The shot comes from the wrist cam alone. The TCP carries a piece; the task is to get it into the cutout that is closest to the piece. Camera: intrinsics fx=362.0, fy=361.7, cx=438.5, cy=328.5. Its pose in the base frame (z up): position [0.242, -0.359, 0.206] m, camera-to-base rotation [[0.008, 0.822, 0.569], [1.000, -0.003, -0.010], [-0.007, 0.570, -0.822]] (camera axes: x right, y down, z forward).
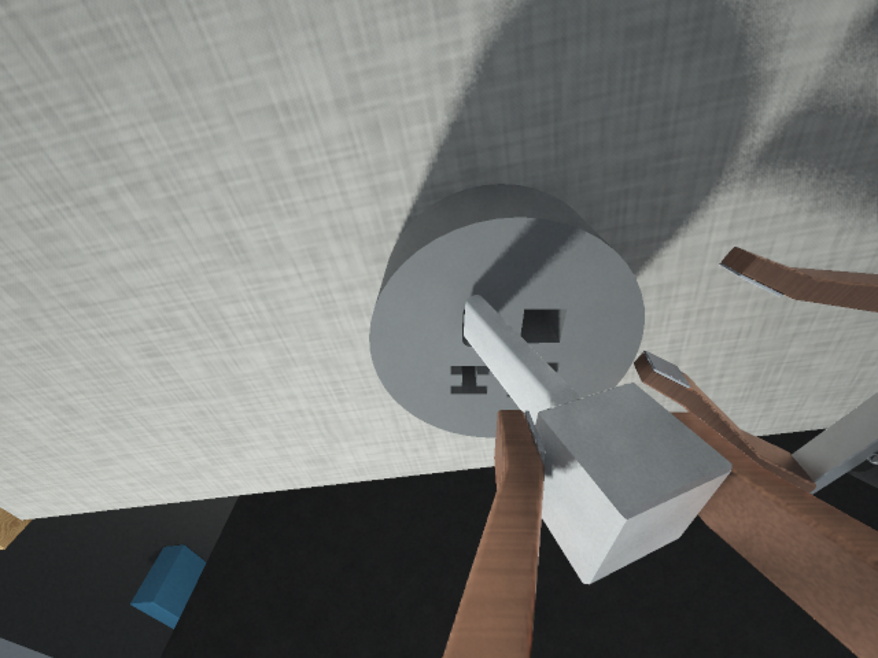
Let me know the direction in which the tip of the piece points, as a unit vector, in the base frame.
[0.00, -0.37, -0.93]
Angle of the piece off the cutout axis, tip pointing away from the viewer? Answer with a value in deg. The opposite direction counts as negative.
-4
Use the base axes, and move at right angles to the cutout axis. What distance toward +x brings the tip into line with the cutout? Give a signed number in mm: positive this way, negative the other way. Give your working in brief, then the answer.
Move to the right ≈ -0.6 mm, along [-0.15, 0.99, 0.00]
Move away from the viewer ≈ 6.9 mm, along [0.99, 0.15, 0.00]
x: -0.6 × -0.15 + 6.9 × 0.99 = 6.9 mm
So: 6.9
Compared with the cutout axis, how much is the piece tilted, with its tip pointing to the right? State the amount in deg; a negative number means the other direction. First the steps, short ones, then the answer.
Tip at x=472, y=316
50 mm back along its center line: x=530, y=383
If it were straight, that would be at x=481, y=389
The difference has a component of 49.7 px to the right
At about 2.7 px/mm, that's 49.7 / 2.7 = 18.4 mm
Its rear end leans asin(18.4 / 50) = 22° that way, so its tip points to the left
So: -22
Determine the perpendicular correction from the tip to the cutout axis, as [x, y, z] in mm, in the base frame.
[7.0, 0.4, 0.0]
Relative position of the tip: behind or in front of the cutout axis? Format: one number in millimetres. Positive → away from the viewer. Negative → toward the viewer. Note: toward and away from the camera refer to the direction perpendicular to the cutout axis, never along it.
-6.9
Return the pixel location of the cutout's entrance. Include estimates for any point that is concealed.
x=472, y=326
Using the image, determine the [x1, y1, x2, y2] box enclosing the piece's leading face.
[464, 295, 480, 336]
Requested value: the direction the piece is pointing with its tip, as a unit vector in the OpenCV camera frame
[-0.37, -0.53, 0.76]
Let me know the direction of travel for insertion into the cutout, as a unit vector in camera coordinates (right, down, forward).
[0.01, -0.57, 0.82]
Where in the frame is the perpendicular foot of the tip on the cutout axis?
x=472, y=328
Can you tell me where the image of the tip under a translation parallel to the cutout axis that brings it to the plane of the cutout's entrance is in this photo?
x=472, y=314
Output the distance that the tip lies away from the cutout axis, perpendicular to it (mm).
7.0 mm
